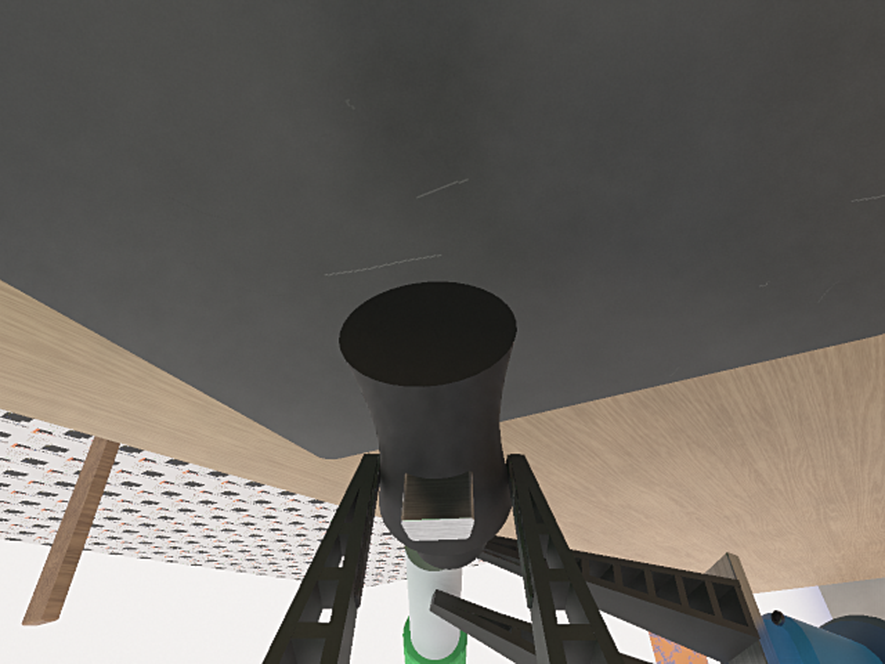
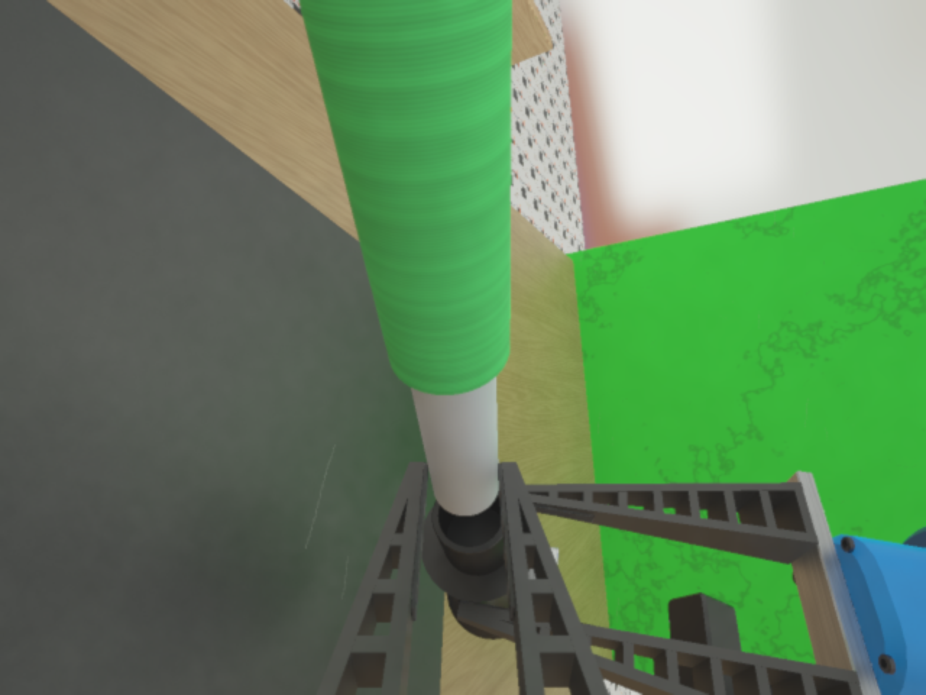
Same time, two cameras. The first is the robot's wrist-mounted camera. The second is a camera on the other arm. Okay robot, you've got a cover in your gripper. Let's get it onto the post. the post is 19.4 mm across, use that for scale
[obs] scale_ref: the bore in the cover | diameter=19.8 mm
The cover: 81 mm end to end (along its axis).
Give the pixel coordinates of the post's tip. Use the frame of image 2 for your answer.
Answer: x=465, y=484

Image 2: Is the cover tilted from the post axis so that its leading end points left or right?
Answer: Left

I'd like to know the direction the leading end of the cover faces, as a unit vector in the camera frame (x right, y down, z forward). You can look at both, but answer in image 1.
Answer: [0.07, 0.81, 0.59]

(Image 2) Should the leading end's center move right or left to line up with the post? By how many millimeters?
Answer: 0 mm

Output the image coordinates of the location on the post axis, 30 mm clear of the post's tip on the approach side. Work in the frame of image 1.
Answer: x=433, y=482

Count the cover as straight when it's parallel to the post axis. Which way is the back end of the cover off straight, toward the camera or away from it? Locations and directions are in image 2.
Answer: Away from the camera, by 3°.

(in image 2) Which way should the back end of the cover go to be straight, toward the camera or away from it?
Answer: Toward the camera, by 3°.

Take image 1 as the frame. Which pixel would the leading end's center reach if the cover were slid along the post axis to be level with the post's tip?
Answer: x=449, y=548

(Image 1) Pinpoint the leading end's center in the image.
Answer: x=449, y=533

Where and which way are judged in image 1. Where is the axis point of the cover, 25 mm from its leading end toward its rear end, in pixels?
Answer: x=444, y=484

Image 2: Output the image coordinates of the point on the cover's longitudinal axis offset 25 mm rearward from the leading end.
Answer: x=478, y=541

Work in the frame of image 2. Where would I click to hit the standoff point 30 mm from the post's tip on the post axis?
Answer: x=471, y=527

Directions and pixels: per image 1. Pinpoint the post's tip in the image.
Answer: x=434, y=543

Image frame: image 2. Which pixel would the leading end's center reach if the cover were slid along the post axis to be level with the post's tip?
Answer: x=469, y=501

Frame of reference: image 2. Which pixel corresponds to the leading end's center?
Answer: x=470, y=513

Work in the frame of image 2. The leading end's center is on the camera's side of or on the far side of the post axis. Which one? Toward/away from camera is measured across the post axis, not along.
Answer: Camera's side

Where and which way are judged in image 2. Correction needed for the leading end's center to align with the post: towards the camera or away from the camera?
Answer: Away

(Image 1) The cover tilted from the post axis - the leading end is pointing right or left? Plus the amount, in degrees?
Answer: 4 degrees right

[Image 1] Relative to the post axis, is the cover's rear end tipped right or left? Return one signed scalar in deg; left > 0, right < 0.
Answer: +4

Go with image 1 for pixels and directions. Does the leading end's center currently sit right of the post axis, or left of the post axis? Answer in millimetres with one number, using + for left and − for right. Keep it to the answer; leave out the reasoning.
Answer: -5

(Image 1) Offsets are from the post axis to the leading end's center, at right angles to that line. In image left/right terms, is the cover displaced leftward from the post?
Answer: No
